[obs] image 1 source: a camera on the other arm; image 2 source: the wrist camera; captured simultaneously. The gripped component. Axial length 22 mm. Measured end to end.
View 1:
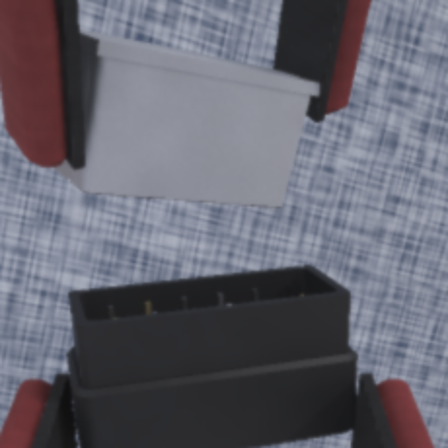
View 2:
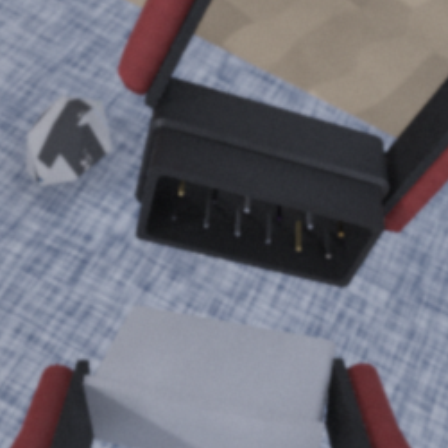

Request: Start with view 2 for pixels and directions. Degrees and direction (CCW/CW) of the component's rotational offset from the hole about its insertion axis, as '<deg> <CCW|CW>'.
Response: 16.6 CCW
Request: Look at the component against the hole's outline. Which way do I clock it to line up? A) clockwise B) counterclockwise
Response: A
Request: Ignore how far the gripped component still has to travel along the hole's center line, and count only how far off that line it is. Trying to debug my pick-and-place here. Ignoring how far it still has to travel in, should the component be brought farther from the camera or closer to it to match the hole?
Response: Closer
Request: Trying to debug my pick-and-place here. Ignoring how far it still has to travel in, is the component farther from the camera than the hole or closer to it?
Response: Farther
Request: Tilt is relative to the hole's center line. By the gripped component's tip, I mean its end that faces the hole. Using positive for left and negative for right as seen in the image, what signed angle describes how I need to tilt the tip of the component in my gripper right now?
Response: 11.5°
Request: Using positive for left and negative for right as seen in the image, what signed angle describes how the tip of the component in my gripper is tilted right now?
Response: -11.5°
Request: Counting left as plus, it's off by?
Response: 3.6 mm
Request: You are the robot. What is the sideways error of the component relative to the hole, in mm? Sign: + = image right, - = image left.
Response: -3.6 mm
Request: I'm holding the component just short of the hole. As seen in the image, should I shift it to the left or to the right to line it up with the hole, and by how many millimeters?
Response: To the right, 3.6 mm
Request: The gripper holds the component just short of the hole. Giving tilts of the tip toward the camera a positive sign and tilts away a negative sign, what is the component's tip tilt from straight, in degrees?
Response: -9.1°
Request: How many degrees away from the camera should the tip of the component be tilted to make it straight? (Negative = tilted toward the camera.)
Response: -9.1°
